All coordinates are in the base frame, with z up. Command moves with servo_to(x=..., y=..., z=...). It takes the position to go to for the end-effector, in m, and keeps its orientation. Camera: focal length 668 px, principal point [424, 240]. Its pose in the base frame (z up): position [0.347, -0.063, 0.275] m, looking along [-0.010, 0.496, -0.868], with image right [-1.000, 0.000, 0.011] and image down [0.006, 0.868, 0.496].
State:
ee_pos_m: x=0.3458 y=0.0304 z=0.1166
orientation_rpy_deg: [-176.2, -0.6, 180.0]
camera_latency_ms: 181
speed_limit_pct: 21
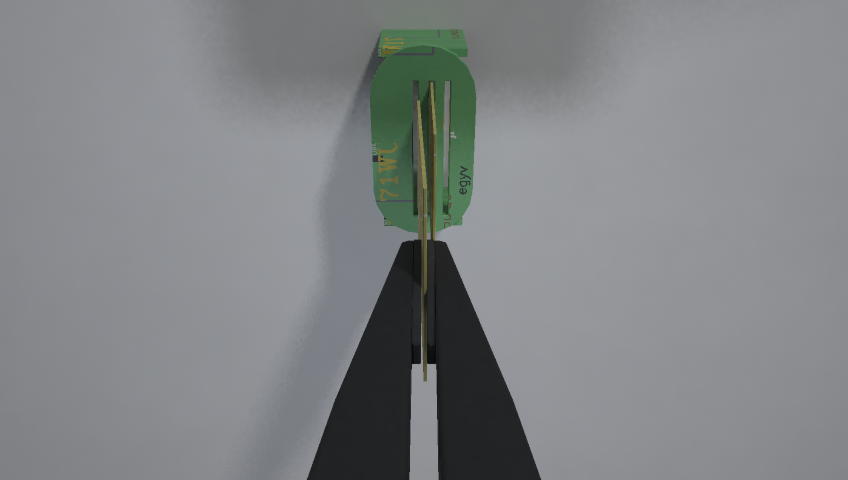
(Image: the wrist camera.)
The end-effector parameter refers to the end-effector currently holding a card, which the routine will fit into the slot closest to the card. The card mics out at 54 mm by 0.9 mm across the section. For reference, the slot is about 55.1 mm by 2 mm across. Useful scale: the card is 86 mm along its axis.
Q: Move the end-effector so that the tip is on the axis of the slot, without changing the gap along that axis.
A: servo_to(x=0.3469, y=0.0294, z=0.1166)
